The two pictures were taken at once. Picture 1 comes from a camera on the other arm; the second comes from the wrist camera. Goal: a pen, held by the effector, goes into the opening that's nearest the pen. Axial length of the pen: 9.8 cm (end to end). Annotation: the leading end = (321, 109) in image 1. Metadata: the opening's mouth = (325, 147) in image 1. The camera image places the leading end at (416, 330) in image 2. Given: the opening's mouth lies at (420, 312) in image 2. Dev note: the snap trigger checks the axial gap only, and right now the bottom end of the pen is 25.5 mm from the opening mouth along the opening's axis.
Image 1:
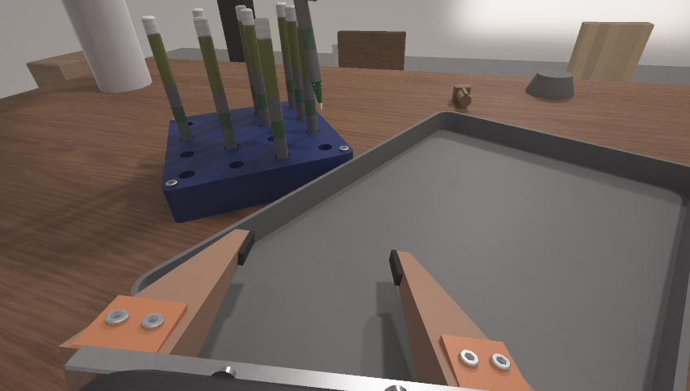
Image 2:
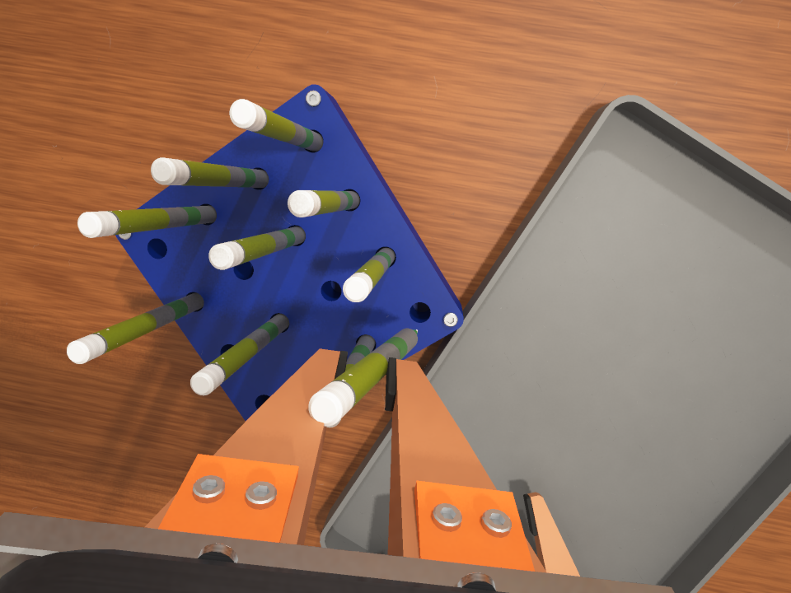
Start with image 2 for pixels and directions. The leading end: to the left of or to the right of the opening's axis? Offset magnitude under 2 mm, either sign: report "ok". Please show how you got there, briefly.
Leading end at (416, 330), opening at (420, 312)
Gap along the axis ≈ 25.5 mm
Pushed straight in, it lands at (419, 315)
Its miss has a component of 0.3 px left
Scale that way ≈ 2.28 px/mm
Offset = 0.3 / 2.28 = 0.1 mm
=> ok

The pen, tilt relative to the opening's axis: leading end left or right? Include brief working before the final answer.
Leading end at (416, 330)
50 mm back along its center line: (383, 359)
If it were straight, that would be at (407, 375)
The difference has a component of 24.7 px left
At about 3.37 px/mm, that's 24.7 / 3.37 = 7.3 mm
Its back end leans asin(7.3 / 50) = 8° that way, so its leading end points right
=> right

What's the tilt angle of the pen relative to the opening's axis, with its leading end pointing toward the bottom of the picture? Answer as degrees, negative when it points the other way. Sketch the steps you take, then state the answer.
Leading end at (416, 330)
50 mm back along its center line: (383, 359)
If it were straight, that would be at (407, 375)
The difference has a component of 14.3 px toward the top of the picture
At about 3.22 px/mm, that's 14.3 / 3.22 = 4.4 mm
Its back end leans asin(4.4 / 50) = 5° that way, so its leading end points toward the bottom of the picture
=> +5

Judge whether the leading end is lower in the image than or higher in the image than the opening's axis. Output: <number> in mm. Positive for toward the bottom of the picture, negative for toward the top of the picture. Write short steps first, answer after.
Leading end at (416, 330), opening at (420, 312)
Gap along the axis ≈ 25.5 mm
Pushed straight in, it lands at (419, 315)
Its miss has a component of 2.9 px toward the bottom of the picture
Scale that way ≈ 2.22 px/mm
Offset = 2.9 / 2.22 = 1.3 mm
=> +1.3

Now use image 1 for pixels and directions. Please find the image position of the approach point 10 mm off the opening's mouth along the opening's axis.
(324, 132)

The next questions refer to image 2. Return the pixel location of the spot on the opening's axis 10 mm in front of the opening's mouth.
(419, 318)

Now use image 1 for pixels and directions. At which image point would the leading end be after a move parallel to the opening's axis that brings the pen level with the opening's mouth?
(324, 148)
